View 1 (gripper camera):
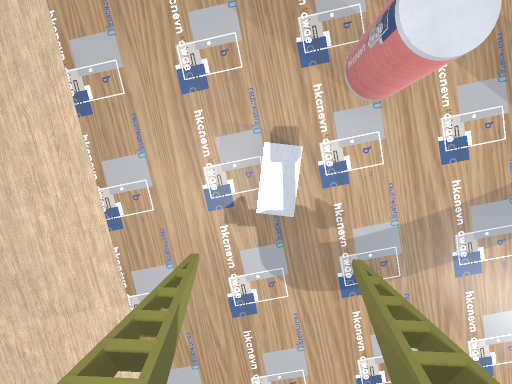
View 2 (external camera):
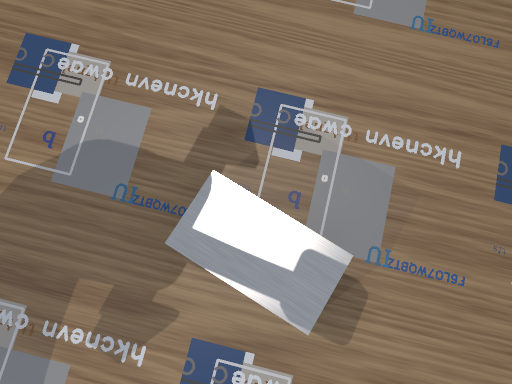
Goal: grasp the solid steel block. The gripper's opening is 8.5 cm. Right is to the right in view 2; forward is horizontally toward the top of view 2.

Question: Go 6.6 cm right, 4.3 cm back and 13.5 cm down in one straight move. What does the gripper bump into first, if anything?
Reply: Nothing
